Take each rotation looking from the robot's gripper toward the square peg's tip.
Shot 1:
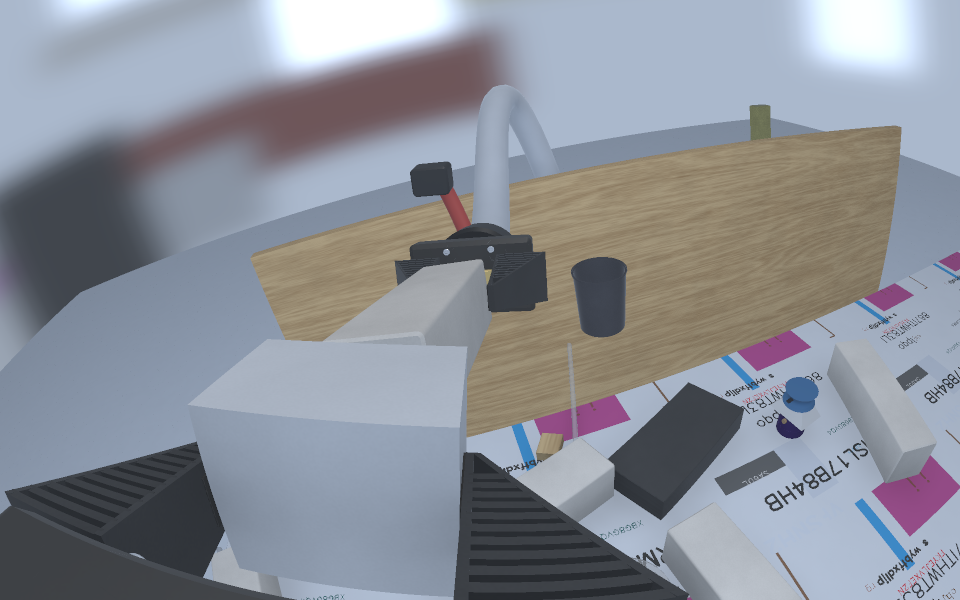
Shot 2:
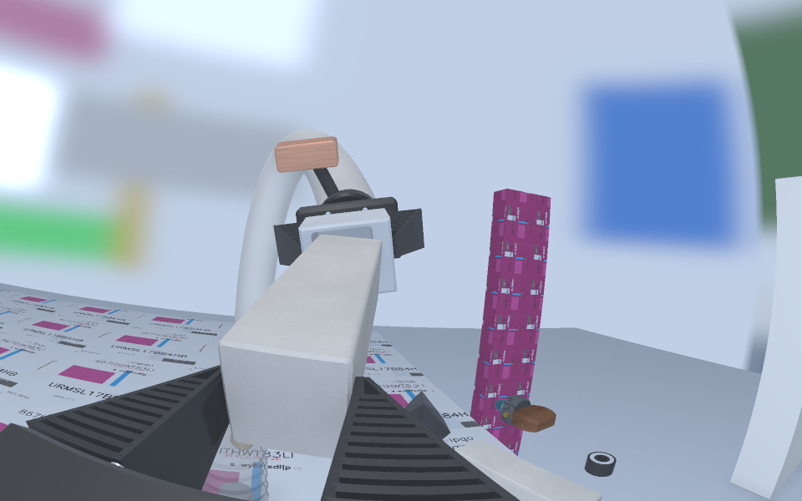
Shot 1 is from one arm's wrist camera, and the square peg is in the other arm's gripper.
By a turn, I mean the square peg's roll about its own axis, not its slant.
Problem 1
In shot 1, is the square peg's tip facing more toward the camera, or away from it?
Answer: Toward

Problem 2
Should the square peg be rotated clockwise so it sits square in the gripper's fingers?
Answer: No
